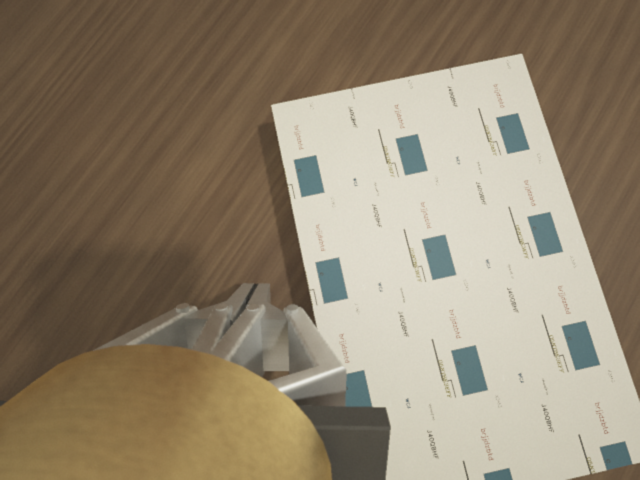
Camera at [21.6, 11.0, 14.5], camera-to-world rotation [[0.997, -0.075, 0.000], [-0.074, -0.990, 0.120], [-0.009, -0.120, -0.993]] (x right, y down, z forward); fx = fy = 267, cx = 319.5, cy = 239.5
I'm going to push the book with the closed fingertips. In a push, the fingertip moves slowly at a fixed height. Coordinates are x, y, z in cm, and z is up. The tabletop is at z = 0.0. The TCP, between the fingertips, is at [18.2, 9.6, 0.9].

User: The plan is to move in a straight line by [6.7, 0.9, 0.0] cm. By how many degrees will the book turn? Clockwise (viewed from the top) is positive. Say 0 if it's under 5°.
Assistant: 0

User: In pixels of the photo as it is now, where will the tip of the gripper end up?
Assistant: [388, 275]

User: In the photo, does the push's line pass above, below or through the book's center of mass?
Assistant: Through it
